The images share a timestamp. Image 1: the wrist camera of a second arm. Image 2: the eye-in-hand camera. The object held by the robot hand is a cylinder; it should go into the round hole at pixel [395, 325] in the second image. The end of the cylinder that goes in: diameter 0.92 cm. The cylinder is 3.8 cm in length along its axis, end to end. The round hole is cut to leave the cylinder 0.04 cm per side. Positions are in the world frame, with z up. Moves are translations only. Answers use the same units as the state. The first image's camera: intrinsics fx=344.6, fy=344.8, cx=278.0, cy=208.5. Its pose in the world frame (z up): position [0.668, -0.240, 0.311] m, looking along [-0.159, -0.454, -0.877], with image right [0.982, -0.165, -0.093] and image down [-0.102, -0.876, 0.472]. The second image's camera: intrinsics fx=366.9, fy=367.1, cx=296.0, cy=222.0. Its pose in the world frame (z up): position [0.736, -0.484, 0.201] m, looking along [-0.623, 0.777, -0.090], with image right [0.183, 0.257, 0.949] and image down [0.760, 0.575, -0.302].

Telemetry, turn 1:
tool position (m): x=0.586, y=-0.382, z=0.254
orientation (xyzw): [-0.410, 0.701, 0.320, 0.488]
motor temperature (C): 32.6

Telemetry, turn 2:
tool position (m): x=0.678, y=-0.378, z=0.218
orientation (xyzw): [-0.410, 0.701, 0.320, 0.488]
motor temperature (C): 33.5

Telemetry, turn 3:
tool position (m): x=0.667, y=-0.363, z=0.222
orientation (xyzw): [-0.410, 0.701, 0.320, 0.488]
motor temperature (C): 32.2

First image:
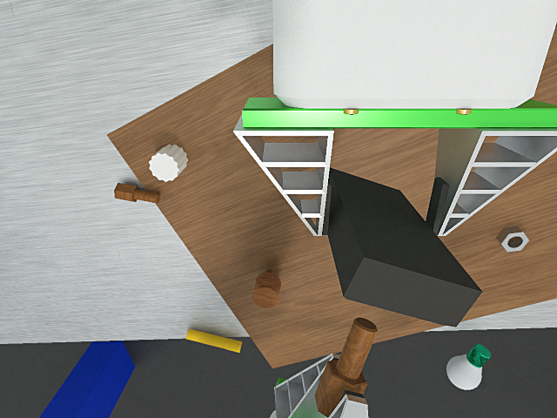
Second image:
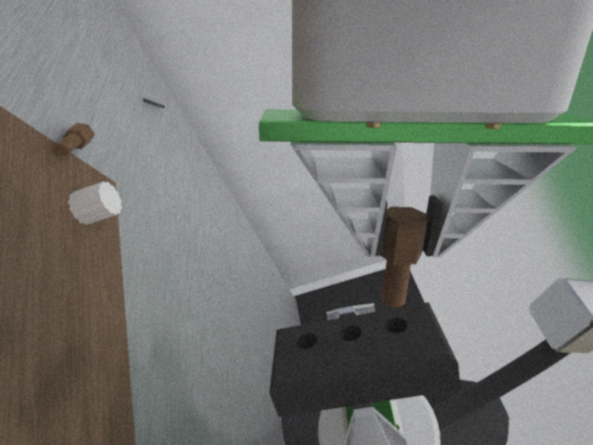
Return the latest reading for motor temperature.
32.2 C
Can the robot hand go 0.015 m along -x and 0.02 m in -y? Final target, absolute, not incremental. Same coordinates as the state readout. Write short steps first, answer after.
Now at x=0.667, y=-0.363, z=0.222
Move by x=-0.015, y=-0.020, z=0.000
x: 0.667 - 0.015 = 0.652
y: -0.363 - 0.020 = -0.383
z: 0.222 + 0.000 = 0.222
So: x=0.652, y=-0.383, z=0.222
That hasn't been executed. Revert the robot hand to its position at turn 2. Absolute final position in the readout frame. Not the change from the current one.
x=0.678, y=-0.378, z=0.218
